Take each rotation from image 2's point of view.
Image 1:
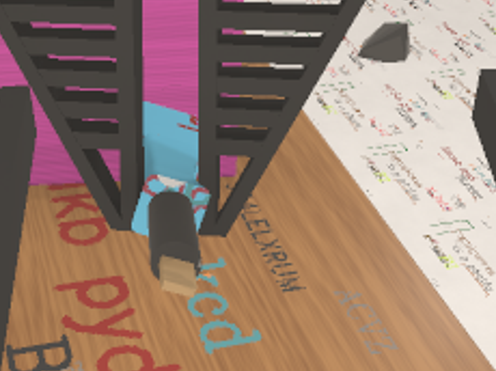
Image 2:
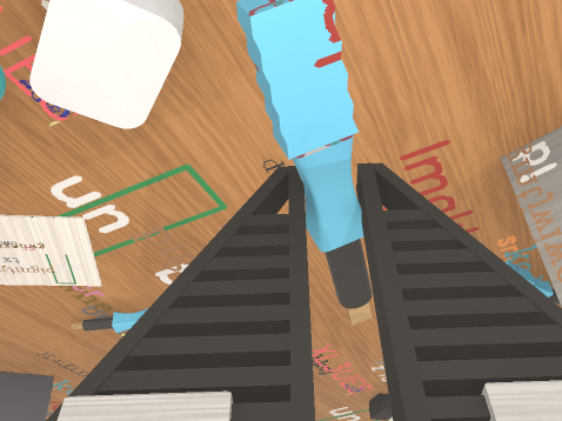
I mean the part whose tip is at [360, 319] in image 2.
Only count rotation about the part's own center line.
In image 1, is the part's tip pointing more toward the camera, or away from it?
Toward
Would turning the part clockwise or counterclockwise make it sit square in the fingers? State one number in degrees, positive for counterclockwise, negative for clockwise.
-18
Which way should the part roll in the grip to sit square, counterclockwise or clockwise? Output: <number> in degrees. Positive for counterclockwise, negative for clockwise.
-18
